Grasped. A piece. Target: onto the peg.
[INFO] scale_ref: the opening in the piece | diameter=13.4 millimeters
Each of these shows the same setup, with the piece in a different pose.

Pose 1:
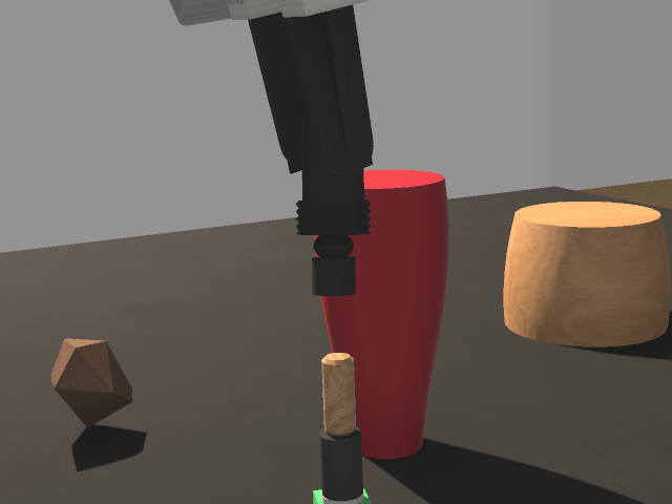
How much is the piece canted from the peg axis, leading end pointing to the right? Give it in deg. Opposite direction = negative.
-2
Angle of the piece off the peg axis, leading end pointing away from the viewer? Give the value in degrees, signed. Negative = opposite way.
-9
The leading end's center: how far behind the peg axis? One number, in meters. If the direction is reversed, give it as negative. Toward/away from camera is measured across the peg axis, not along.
0.0017
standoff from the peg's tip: 0.0253 m

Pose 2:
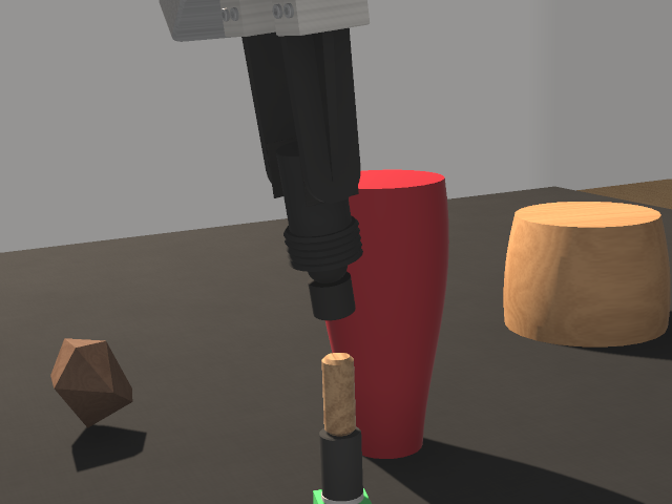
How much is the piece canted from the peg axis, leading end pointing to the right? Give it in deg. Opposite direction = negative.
7
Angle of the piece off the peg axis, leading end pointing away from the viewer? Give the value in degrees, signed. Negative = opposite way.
8
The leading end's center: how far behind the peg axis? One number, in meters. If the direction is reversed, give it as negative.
0.0046
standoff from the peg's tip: 0.0174 m

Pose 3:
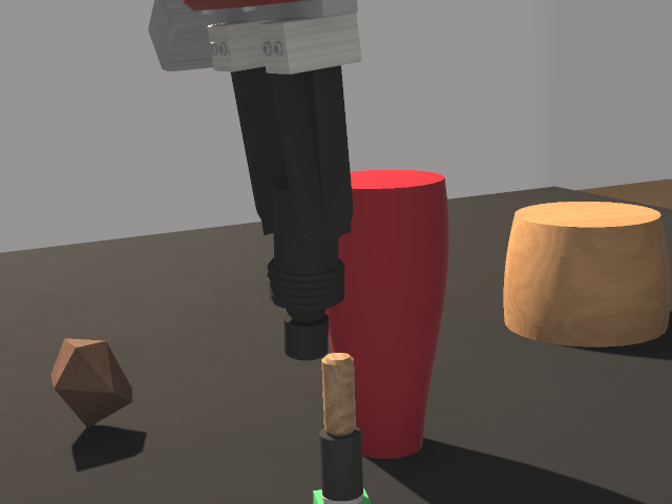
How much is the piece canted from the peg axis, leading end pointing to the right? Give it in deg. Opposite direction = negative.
-2
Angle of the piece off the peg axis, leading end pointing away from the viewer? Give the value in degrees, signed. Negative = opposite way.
8
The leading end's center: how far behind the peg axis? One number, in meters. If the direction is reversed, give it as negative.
-0.0062
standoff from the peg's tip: 0.0048 m

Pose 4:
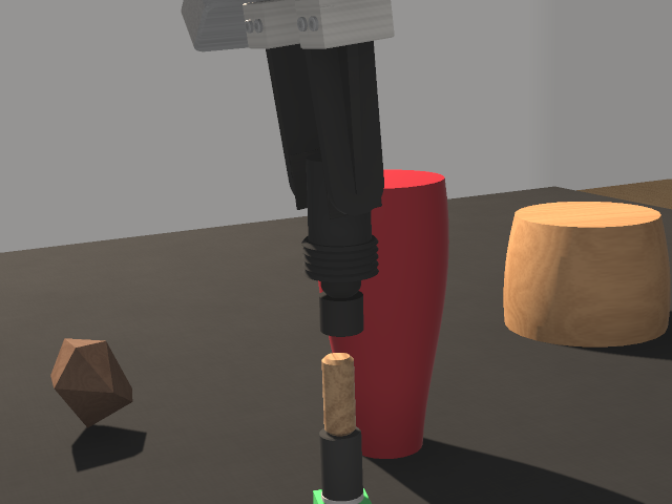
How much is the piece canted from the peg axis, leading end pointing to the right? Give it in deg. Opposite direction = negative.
-1
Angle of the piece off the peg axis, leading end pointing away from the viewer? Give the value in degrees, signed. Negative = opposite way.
2
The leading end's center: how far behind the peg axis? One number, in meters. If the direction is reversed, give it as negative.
-0.0032
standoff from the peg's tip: 0.0119 m

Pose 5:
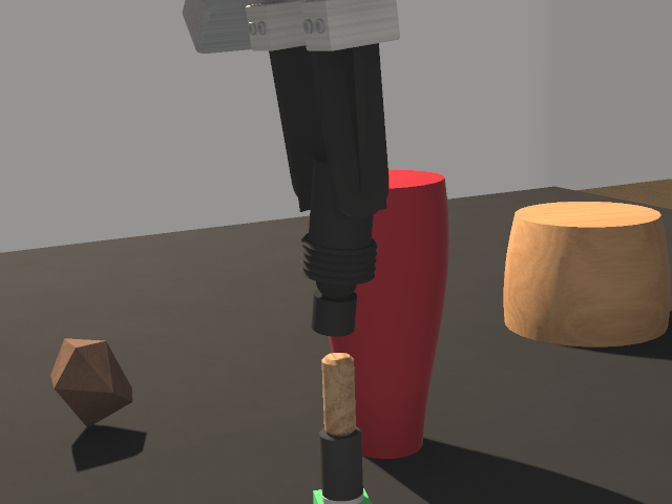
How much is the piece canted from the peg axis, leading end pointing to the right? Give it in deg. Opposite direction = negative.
-6
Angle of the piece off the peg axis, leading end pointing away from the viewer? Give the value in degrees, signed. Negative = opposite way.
5
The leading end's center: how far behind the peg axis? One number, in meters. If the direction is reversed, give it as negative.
0.0006
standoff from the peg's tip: 0.0115 m

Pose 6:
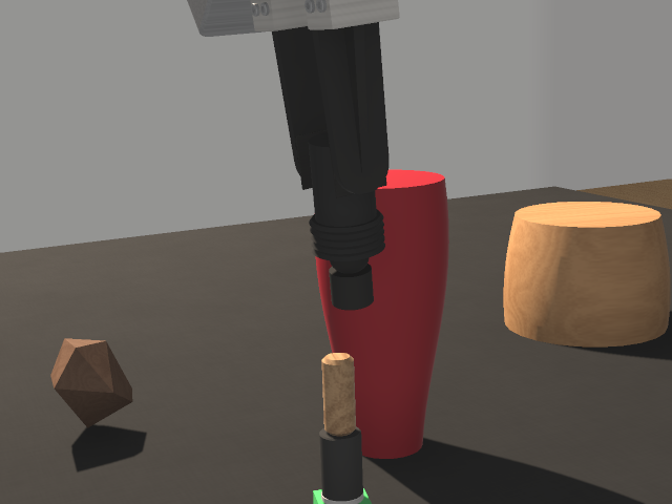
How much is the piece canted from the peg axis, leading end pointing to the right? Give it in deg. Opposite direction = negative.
3
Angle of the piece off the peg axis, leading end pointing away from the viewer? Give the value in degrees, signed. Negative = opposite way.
9
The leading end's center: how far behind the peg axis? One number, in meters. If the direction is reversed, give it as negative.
0.0133
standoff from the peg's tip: 0.0188 m

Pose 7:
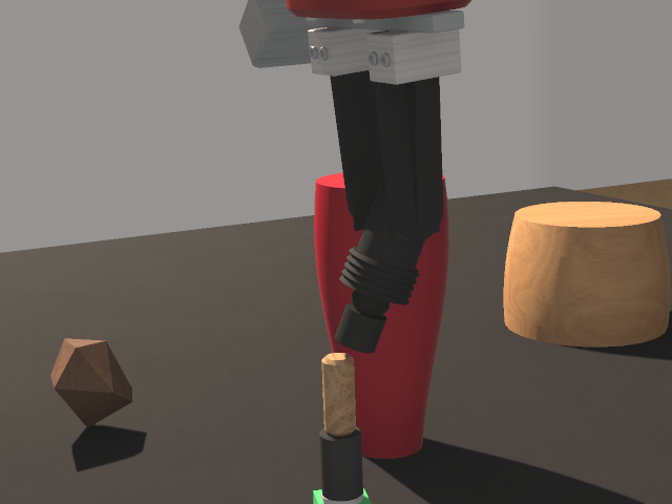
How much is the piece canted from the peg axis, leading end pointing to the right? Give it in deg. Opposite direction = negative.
-21
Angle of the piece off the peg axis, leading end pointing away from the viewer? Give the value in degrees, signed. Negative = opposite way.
-2
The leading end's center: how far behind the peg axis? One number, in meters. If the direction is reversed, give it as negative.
0.0047
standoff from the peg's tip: 0.0032 m

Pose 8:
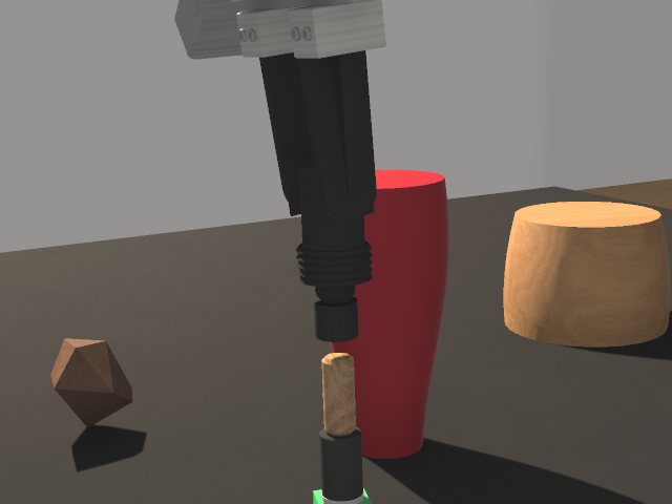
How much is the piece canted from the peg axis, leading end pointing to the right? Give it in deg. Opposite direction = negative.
0
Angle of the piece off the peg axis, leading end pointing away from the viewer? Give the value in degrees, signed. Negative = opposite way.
0
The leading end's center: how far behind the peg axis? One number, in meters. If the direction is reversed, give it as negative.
0.0000
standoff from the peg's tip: 0.0086 m
